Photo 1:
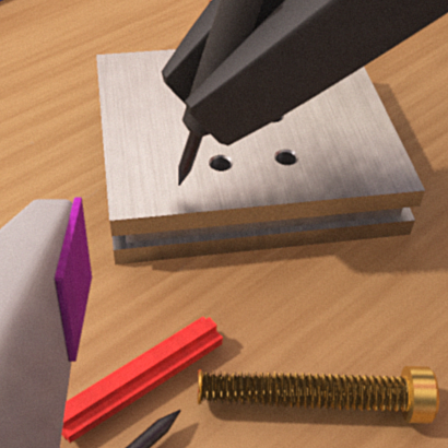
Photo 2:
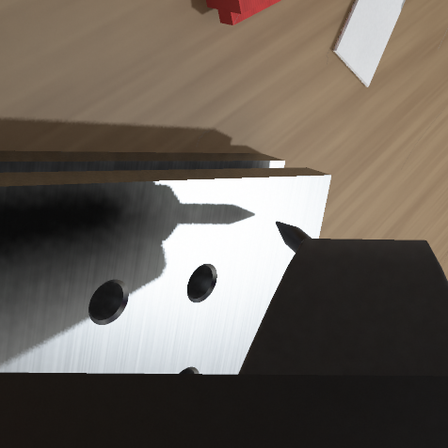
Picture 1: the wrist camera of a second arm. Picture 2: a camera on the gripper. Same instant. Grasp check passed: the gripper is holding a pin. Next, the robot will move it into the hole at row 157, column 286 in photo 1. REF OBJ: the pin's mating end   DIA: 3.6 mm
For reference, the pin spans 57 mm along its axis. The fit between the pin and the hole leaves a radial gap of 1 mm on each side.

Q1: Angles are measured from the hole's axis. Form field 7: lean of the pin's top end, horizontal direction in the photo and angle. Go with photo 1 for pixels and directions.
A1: Right, 15°
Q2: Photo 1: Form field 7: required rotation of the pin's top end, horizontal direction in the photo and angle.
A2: Left, 15°
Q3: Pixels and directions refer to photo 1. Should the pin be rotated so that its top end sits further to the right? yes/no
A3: no
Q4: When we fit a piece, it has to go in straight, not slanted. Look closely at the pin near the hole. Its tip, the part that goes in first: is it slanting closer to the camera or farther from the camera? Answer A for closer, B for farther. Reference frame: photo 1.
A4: A
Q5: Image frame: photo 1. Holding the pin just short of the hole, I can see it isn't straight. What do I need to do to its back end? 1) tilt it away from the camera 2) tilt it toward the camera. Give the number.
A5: 2
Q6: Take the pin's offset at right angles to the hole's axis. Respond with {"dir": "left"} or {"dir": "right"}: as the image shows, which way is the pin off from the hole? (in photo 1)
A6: {"dir": "left"}
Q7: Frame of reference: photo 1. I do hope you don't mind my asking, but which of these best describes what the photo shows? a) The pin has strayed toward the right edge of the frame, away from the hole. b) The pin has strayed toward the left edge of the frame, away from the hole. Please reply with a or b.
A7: b
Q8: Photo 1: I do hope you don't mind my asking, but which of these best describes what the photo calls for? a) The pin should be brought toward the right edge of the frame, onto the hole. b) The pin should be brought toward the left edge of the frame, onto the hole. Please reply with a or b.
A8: a
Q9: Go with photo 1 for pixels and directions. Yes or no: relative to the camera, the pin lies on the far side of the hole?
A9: No
